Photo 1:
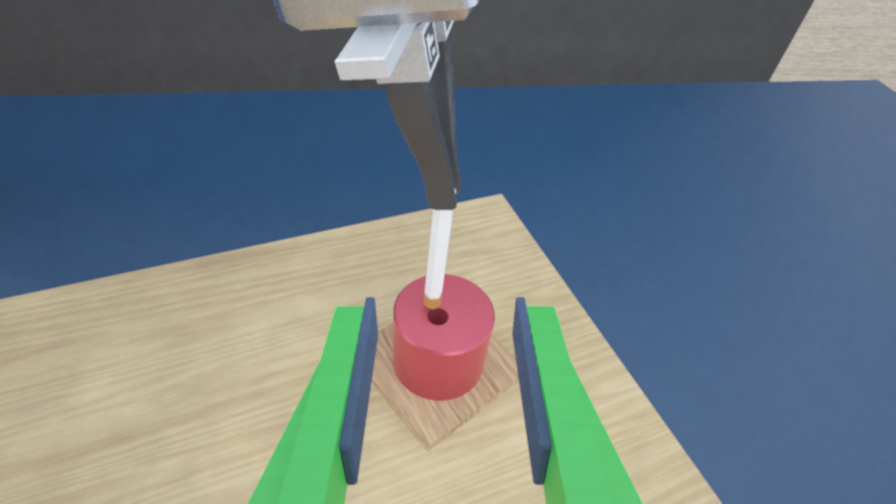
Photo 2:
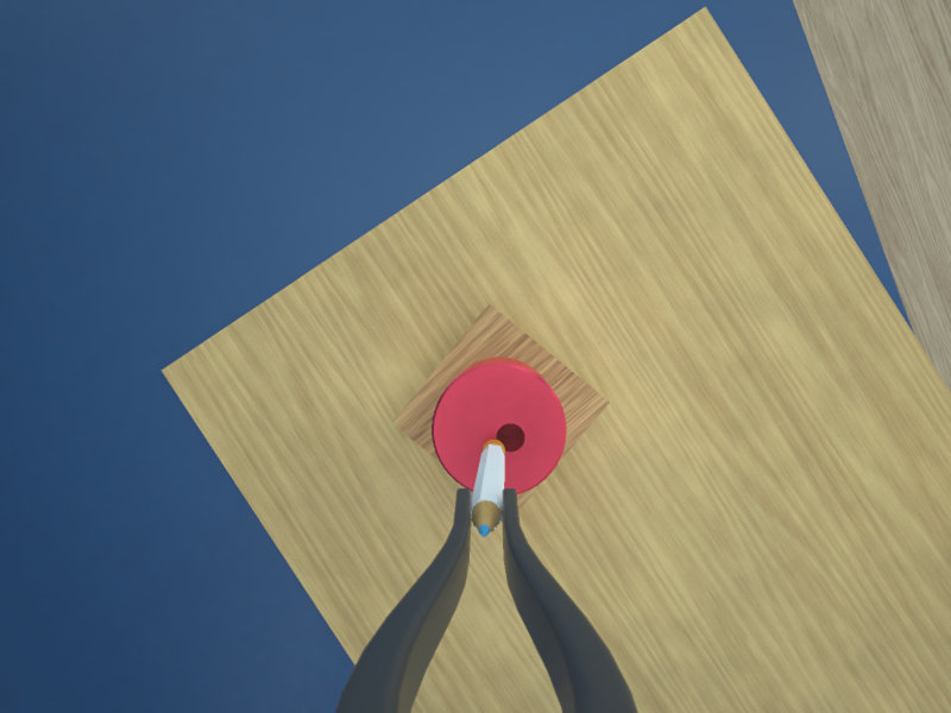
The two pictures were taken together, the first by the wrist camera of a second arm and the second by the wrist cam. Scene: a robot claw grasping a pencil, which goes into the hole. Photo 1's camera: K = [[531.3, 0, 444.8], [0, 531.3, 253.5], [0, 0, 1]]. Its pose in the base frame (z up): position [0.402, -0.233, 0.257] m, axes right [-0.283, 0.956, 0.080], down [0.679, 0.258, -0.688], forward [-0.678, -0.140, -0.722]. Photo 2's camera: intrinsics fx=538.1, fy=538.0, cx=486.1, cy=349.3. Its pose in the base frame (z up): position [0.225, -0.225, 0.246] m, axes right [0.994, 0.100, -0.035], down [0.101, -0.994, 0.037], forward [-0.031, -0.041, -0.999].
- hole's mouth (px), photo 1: [437, 316]
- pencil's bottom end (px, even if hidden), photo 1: [431, 303]
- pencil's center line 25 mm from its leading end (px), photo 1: [435, 273]
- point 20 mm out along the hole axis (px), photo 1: [440, 293]
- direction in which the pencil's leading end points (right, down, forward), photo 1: [-0.09, 0.69, 0.72]
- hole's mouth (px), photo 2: [510, 437]
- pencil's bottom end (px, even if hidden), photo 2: [493, 450]
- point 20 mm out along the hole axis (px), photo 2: [511, 448]
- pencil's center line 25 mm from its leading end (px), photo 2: [492, 464]
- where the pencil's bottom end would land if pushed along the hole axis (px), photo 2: [493, 449]
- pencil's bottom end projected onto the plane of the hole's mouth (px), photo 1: [431, 305]
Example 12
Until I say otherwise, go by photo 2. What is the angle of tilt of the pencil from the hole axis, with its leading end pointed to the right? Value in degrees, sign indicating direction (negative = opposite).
0.2
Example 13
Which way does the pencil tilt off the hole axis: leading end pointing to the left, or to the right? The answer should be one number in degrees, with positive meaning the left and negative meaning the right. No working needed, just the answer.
-0.2
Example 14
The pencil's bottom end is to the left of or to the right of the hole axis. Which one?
left
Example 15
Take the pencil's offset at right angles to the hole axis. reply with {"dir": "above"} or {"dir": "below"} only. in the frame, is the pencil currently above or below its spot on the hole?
{"dir": "below"}
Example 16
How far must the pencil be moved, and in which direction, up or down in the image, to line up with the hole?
5 mm up
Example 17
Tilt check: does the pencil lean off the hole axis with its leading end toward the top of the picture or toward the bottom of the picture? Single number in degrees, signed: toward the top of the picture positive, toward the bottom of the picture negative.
-0.7
